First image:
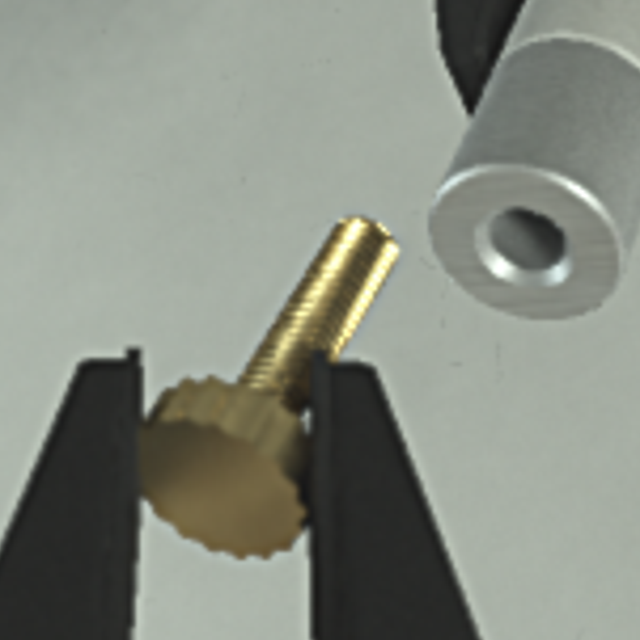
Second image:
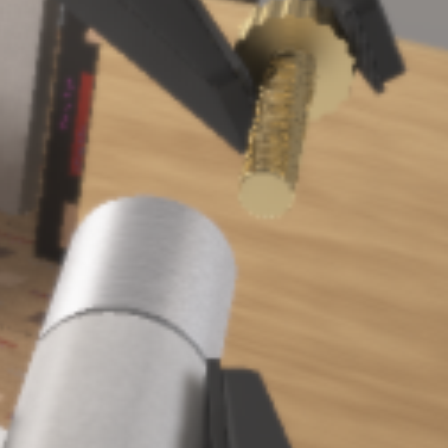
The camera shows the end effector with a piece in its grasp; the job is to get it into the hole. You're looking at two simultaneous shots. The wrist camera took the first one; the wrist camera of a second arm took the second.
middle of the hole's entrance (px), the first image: [524, 247]
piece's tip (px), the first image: [365, 243]
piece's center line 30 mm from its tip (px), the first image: [213, 490]
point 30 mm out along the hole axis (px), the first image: [416, 506]
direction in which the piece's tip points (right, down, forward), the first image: [0.45, -0.67, 0.59]
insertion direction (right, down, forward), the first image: [0.40, -0.70, 0.59]
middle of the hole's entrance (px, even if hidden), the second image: [152, 265]
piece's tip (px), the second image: [265, 195]
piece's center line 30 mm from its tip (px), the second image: [296, 49]
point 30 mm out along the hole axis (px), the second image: [189, 120]
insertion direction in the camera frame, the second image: [-0.22, 0.62, -0.75]
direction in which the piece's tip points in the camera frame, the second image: [-0.25, 0.66, -0.71]
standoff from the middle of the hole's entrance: 5.5 mm
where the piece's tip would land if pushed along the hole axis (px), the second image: [260, 225]
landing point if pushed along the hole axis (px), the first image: [386, 201]
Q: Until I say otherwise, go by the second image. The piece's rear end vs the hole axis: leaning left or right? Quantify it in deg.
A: right, 2°
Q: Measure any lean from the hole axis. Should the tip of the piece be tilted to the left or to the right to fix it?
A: The tip should be tilted to the right.
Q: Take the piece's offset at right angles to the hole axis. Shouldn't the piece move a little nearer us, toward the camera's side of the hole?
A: No
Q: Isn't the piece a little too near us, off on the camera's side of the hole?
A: Yes
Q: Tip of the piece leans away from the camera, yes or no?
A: Yes
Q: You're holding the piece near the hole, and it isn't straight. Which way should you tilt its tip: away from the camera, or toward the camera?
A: toward
